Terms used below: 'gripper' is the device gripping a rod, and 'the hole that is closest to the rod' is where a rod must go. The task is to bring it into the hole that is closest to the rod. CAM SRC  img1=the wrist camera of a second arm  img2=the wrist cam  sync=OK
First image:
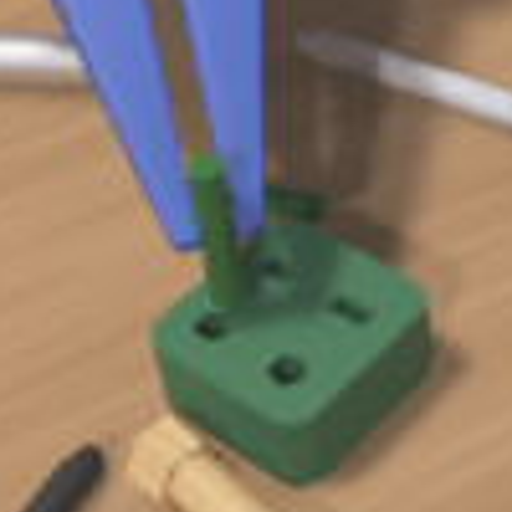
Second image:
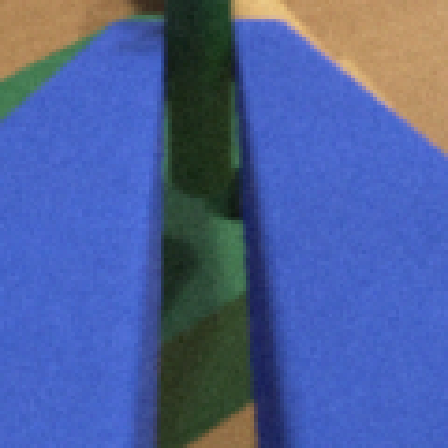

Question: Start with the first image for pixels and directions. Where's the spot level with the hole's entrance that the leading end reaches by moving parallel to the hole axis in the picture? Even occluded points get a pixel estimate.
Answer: (231, 313)
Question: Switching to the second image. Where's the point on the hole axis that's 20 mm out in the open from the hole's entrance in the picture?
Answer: (237, 67)
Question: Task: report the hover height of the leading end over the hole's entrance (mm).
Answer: 6.1 mm
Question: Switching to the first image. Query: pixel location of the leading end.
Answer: (227, 293)
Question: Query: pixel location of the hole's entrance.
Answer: (213, 325)
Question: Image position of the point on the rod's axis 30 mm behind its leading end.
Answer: (207, 181)
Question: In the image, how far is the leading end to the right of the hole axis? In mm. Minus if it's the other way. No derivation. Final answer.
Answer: 4.0
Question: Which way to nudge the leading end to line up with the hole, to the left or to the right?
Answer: left
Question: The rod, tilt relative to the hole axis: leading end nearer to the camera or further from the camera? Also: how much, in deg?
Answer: 0°
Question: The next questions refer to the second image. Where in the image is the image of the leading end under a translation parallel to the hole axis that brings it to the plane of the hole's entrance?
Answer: (201, 209)
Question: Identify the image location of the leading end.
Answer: (201, 172)
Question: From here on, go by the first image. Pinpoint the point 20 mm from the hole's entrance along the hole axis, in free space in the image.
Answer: (199, 255)
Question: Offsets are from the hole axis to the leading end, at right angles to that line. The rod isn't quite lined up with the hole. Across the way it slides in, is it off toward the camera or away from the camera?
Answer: away
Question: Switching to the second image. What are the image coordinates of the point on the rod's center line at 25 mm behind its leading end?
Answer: (198, 5)
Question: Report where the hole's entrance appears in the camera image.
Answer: (237, 194)
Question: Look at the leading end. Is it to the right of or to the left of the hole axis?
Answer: left
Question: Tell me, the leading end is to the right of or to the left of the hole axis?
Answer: left
